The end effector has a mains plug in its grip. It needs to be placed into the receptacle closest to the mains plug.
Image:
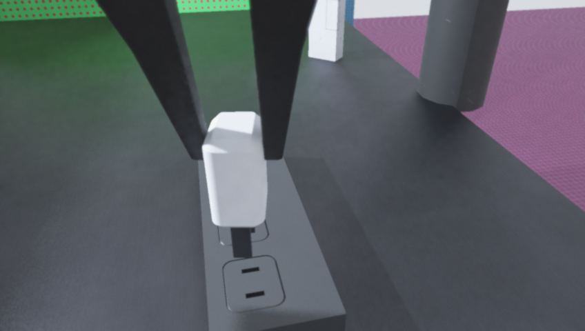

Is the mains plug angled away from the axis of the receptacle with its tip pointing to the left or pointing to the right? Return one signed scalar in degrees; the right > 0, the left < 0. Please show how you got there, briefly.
Tip at (244, 244)
30 mm back along its center line: (238, 172)
If it were straight, that would be at (238, 172)
The difference has a component of 0.0 px to the right
At about 3.21 px/mm, that's 0.0 / 3.21 = 0.0 mm
Its tail end leans asin(0.0 / 30) = 0° that way
Answer: 0
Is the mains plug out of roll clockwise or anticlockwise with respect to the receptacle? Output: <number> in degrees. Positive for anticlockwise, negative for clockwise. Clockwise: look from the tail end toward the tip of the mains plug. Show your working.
Across its tip, its midline runs from (235, 244) to (253, 244)
Matched to the receptacle, that would run from (235, 245) to (253, 242)
So it's rolled about 12° clockwise
Answer: -12
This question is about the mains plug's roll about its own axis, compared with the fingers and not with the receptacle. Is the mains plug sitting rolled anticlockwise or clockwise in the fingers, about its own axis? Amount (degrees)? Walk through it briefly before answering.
Across its tip, its midline runs from (235, 244) to (253, 244)
Square in the fingers, that would run from (235, 244) to (253, 244)
So it's rolled about 0°
Answer: 0 degrees
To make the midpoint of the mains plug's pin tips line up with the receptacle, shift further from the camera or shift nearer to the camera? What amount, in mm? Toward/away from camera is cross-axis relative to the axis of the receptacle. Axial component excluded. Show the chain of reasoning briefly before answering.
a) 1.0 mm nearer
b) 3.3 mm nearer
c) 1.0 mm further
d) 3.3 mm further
Tip at (244, 244), receptacle at (252, 281)
Gap along the axis ≈ 22.4 mm
Pushed straight in, it lands at (248, 288)
Its miss has a component of 6.5 px nearer to the camera
Scale that way ≈ 1.99 px/mm
Offset = 6.5 / 1.99 = 3.3 mm
Answer: d
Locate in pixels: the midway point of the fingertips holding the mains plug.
(237, 154)
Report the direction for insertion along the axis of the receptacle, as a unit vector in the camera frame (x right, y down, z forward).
[0.01, 0.85, 0.52]
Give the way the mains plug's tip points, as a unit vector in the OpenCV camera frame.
[0.01, 0.85, 0.52]
